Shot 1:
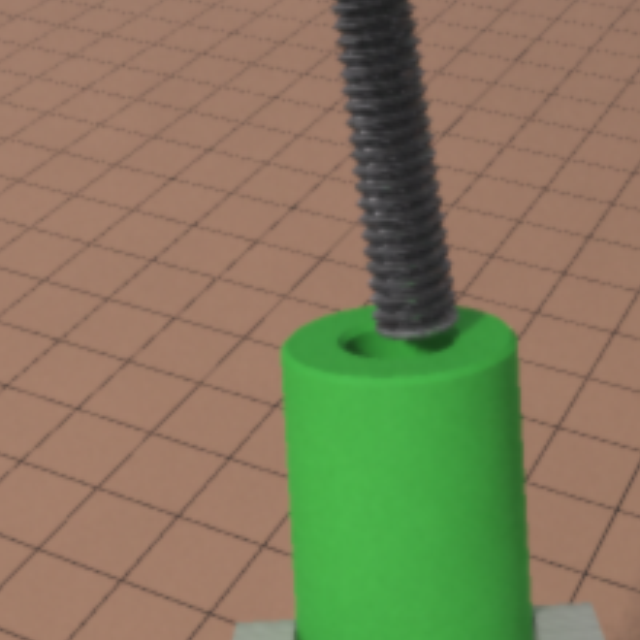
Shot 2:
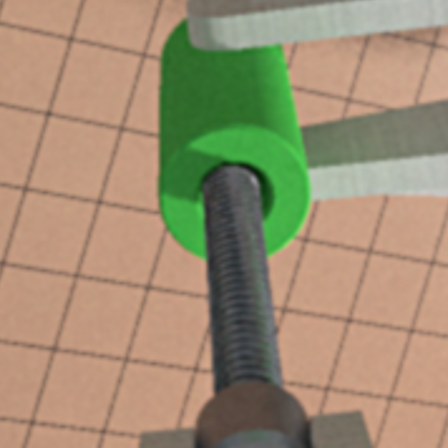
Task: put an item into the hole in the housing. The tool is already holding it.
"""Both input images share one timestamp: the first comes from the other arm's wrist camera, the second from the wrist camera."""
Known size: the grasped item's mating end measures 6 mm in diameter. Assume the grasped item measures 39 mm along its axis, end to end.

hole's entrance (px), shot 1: (398,337)
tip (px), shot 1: (417,326)
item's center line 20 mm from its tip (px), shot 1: (377,36)
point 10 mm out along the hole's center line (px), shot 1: (390,191)
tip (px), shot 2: (230,189)
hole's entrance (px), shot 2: (234,197)
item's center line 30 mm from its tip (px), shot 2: (249,400)
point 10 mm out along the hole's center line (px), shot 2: (239,250)
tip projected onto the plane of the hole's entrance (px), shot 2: (229,186)
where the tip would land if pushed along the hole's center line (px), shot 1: (417,334)

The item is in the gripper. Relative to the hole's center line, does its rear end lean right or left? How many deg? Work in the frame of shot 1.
left, 5 degrees

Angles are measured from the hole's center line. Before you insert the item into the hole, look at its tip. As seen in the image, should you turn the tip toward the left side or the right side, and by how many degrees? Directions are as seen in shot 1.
The left side, 5 degrees

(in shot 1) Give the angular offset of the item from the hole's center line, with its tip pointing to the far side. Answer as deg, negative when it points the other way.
0

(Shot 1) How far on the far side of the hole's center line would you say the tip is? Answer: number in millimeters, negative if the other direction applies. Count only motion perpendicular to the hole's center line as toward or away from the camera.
0.3

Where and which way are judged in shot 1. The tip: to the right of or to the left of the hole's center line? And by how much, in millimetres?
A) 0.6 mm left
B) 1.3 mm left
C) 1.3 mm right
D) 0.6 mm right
C

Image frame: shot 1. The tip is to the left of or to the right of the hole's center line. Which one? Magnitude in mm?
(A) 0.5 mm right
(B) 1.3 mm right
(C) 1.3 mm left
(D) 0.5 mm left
B
